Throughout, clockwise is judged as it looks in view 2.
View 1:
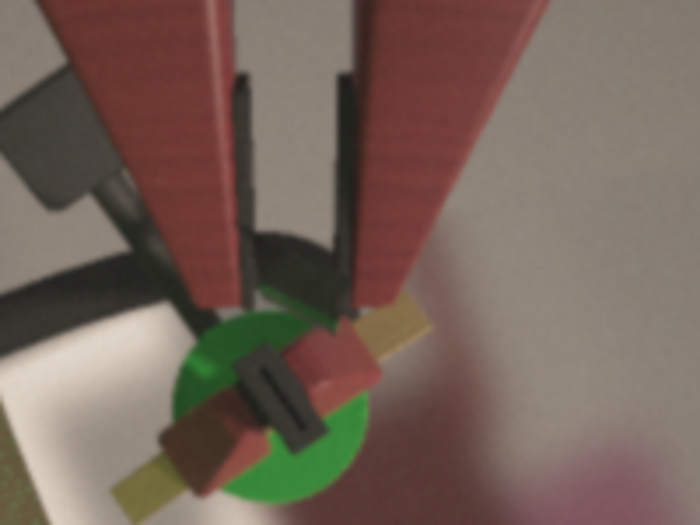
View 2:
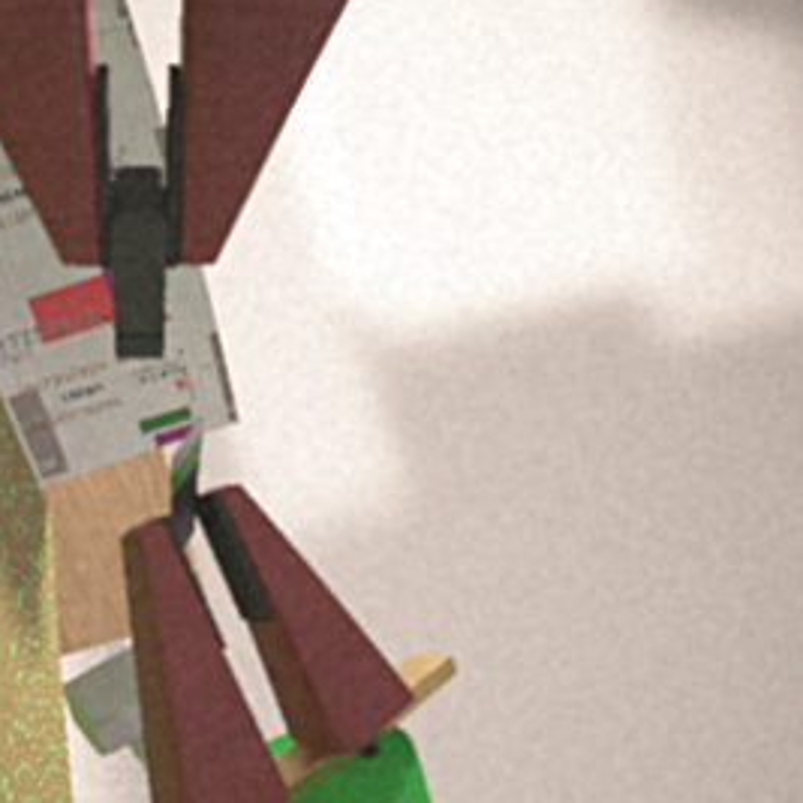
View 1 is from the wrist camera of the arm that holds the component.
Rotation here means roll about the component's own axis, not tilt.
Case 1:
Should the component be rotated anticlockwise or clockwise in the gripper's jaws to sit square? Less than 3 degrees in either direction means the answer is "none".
Clockwise
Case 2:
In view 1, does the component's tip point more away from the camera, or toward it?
Away
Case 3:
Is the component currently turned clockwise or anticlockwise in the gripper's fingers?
Anticlockwise
